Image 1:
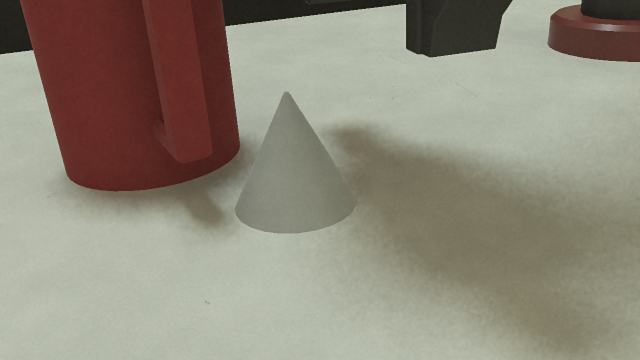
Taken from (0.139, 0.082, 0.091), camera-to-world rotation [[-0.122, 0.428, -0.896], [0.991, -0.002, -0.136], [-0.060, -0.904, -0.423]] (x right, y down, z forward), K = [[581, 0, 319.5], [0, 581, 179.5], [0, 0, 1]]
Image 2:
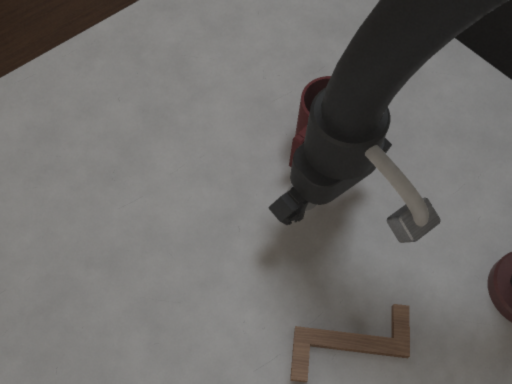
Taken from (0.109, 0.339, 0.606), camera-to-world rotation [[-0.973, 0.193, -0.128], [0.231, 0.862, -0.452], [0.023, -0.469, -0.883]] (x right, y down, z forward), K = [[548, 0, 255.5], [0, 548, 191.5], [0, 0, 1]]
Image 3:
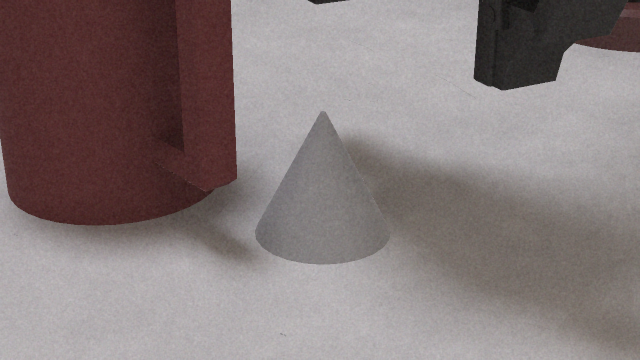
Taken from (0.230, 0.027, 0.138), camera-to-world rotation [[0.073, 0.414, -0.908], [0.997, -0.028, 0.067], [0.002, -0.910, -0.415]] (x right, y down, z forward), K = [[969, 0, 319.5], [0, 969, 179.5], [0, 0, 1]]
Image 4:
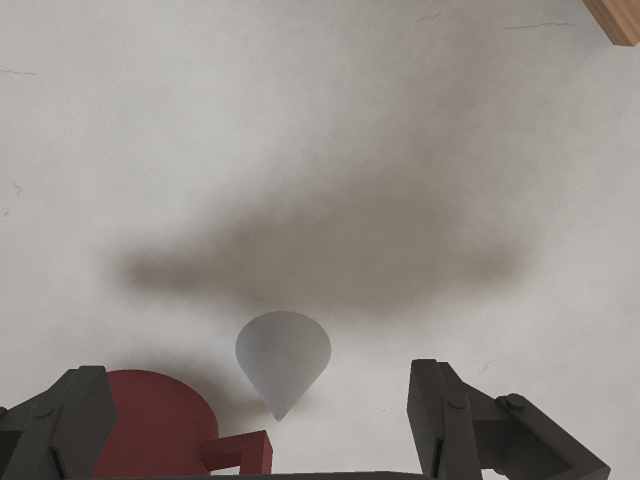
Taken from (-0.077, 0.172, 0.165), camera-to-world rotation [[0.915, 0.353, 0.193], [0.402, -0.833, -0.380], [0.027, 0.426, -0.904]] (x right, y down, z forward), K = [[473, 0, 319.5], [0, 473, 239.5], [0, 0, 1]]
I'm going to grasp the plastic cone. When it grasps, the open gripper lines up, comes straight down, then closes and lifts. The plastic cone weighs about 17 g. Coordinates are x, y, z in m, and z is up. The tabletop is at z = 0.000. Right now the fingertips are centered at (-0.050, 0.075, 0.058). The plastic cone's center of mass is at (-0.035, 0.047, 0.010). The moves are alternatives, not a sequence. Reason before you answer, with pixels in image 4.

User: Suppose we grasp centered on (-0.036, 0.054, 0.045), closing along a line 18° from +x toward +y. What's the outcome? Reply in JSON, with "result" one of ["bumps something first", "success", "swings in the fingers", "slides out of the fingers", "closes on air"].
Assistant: Open fingertips: (151, 411) and (406, 424)
Their height above the table: 0.045 m
Way in: clear.
Between the pads: nothing. They close 0.006 m short of it.
Answer: {"result": "closes on air"}

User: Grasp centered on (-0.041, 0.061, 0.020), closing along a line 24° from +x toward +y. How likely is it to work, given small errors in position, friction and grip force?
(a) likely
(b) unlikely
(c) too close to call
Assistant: Open fingertips: (165, 354) and (394, 350)
Their height above the table: 0.020 m
Way in: clear.
The fingers overlap it by 0.007 m from their tips.
They meet a corner or a slope.
That's too steep for friction to hold.
Answer: b
